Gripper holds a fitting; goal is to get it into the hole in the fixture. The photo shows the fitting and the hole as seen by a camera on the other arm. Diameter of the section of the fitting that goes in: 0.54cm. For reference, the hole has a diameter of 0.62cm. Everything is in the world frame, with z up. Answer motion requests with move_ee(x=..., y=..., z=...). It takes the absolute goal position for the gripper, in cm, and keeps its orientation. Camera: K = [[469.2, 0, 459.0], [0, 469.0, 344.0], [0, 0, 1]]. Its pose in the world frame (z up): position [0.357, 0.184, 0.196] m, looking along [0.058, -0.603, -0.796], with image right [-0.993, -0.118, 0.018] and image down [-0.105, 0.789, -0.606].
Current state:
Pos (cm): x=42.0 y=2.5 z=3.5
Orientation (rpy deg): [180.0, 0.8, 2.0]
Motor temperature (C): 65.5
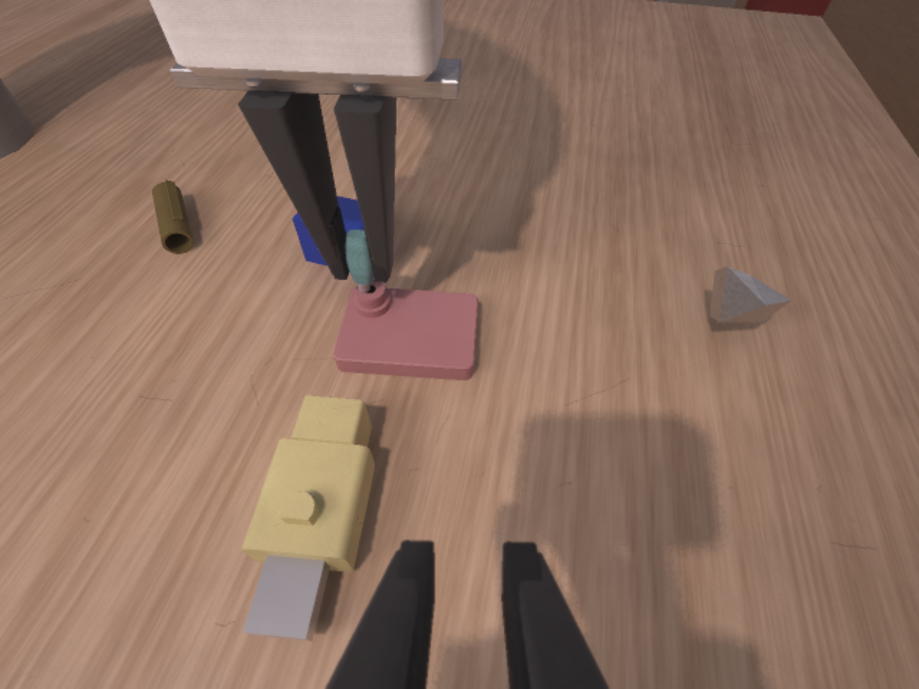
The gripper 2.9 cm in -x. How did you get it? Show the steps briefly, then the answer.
Now at x=42.0 y=2.5 z=3.5
Move by x=-2.9 y=0.0 z=0.0
x: 42.0 - 2.9 = 39.1
y: 2.5 + 0.0 = 2.5
z: 3.5 + 0.0 = 3.5
Answer: move_ee(x=39.1, y=2.5, z=3.5)
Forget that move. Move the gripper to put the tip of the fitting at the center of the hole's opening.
move_ee(x=41.8, y=2.4, z=3.4)
